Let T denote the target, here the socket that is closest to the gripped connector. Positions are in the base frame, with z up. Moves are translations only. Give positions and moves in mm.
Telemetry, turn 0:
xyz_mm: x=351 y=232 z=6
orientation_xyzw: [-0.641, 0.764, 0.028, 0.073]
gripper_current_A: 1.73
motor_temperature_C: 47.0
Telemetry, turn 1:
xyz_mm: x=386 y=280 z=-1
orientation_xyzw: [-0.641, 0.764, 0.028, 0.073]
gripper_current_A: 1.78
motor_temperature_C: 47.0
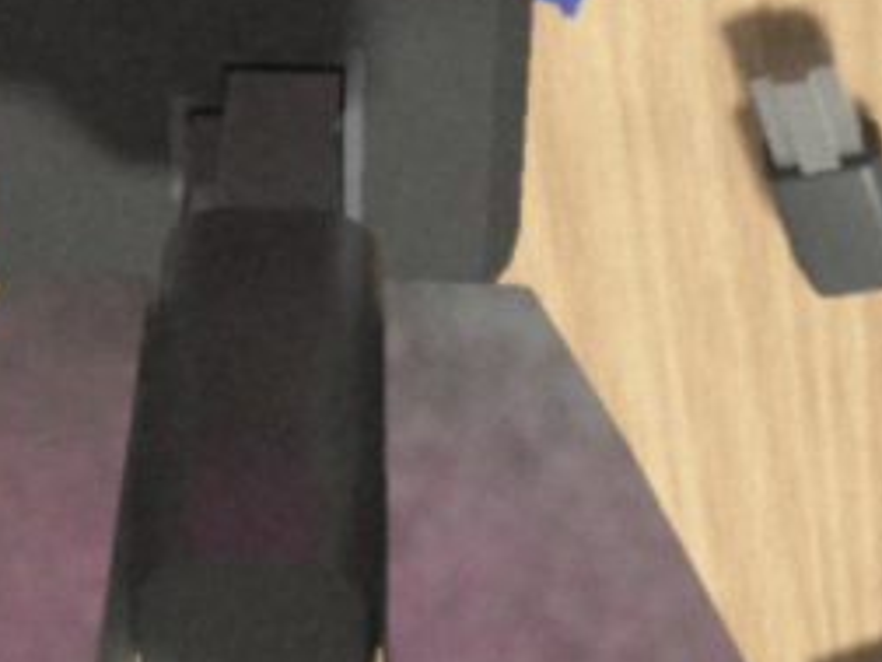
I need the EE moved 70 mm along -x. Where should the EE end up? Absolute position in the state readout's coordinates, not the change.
x=316 y=280 z=-1
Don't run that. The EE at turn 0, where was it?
x=351 y=232 z=6
